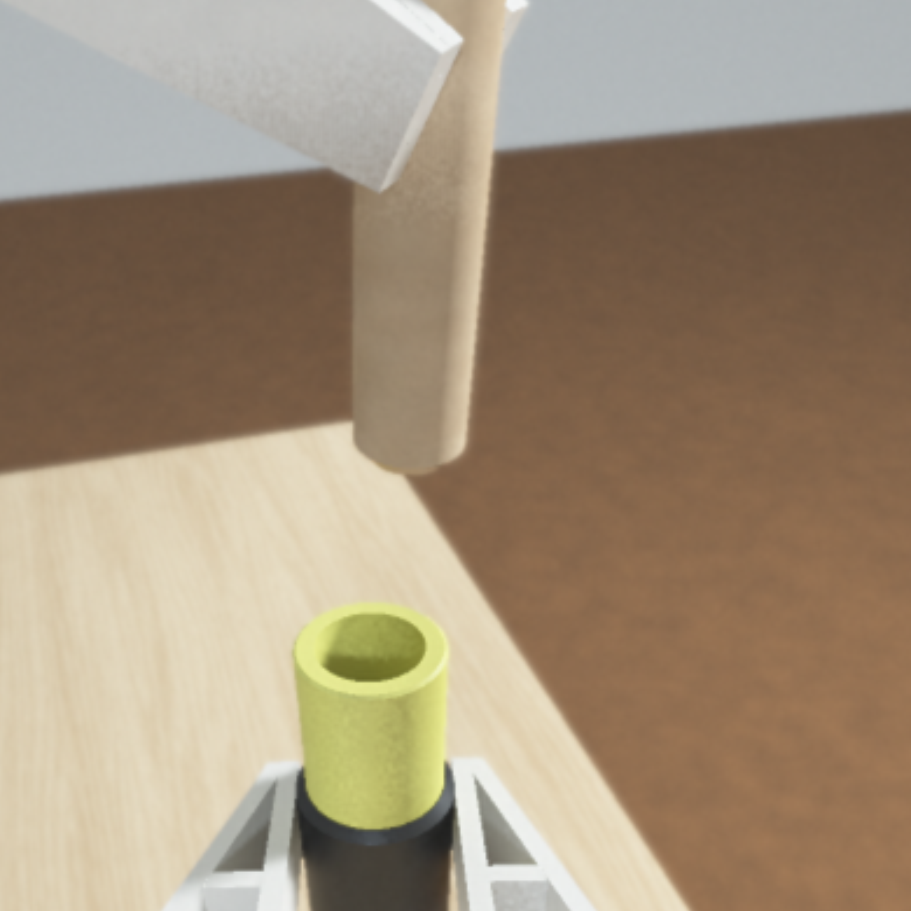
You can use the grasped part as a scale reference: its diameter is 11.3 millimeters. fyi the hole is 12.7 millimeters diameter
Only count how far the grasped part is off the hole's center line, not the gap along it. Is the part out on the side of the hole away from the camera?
Yes
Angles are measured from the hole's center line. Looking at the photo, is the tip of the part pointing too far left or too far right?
It's pointing too far left.
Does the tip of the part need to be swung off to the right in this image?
Yes.
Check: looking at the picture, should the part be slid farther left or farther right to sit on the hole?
Farther left
